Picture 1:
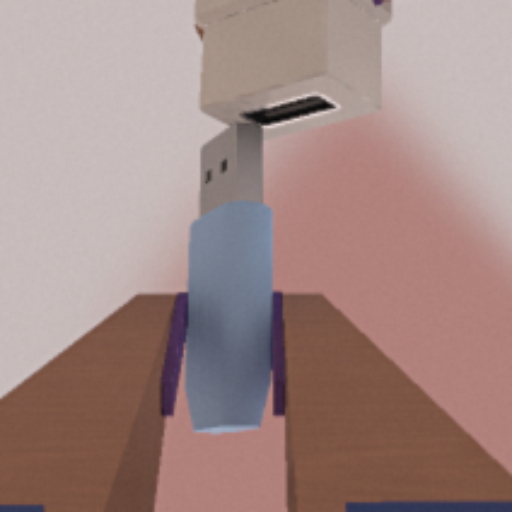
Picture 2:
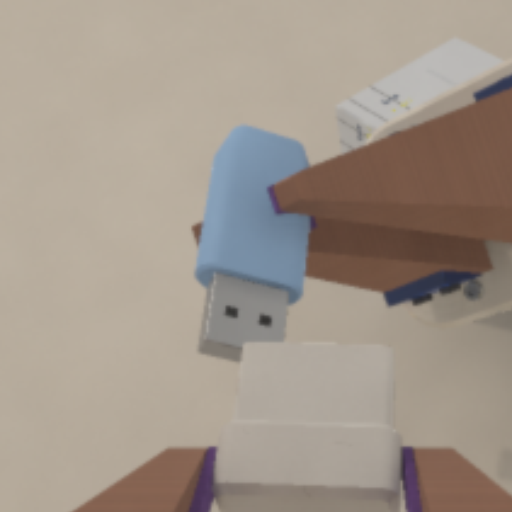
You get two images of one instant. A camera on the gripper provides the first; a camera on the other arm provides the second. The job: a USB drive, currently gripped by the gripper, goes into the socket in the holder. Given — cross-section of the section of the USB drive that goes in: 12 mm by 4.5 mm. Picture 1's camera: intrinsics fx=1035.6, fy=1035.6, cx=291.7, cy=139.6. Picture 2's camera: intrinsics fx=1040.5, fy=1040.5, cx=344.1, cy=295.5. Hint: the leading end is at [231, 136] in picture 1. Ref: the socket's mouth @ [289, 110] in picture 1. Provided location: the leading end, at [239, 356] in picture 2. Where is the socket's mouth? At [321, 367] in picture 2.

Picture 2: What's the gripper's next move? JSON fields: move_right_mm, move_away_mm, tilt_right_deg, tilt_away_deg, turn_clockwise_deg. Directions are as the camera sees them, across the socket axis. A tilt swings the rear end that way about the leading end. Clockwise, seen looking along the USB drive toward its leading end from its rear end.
{"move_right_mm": 12.2, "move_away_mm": 0.2, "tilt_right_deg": 1, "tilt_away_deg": 3, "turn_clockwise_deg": 25}
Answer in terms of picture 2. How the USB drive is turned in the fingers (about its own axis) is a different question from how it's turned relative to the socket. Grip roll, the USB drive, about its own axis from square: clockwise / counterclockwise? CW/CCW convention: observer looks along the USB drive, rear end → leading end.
clockwise
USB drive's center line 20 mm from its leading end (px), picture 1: [229, 271]
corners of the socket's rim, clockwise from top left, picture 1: [242, 114], [316, 93], [338, 107], [264, 126]
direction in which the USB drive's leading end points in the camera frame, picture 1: [0.00, -0.94, 0.34]
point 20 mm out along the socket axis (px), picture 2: [331, 260]
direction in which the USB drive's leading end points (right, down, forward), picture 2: [-0.06, 0.85, -0.53]
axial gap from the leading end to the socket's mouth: 0 mm
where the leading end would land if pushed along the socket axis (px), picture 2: [239, 358]
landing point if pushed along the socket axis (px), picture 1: [231, 134]
